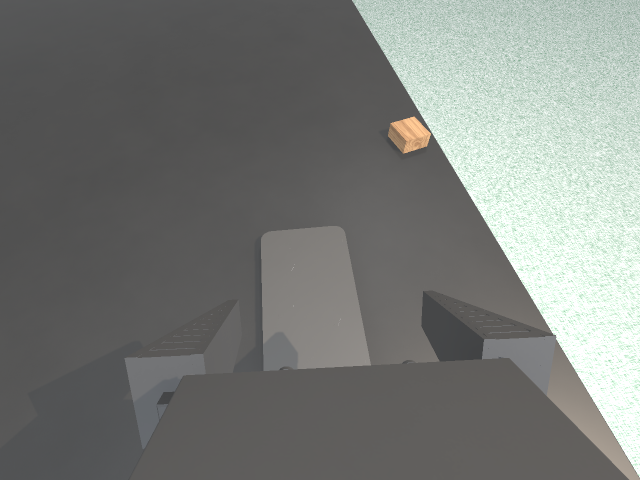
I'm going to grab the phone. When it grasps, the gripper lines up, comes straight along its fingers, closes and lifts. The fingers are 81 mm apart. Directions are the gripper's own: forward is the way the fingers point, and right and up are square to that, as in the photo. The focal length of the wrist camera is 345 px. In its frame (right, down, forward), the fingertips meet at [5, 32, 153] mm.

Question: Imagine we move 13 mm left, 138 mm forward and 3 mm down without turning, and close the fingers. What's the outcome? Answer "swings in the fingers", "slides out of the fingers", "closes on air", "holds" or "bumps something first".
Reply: holds

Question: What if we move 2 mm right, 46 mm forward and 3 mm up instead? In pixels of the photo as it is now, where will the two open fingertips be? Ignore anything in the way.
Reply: [256, 273] and [398, 267]

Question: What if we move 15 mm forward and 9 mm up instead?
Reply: [244, 285] and [412, 278]

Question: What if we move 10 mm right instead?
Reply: [262, 316] and [443, 307]

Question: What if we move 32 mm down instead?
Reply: [246, 379] and [418, 370]
